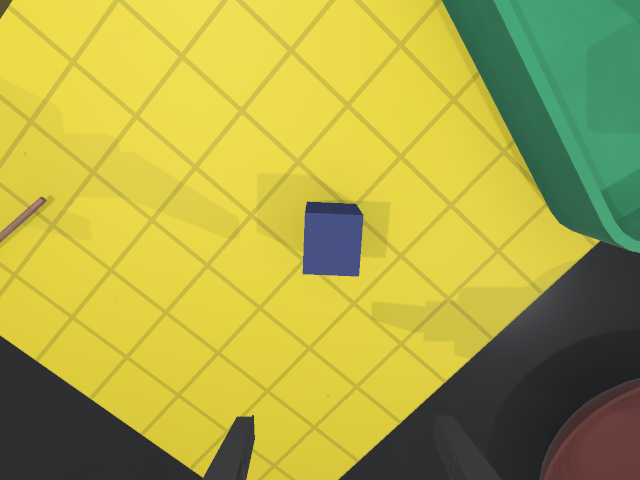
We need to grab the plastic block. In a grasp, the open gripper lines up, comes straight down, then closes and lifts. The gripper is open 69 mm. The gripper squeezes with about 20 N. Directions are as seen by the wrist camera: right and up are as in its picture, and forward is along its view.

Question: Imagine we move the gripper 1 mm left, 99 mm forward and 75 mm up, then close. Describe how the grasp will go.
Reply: It's held firmly, and lifts cleanly.
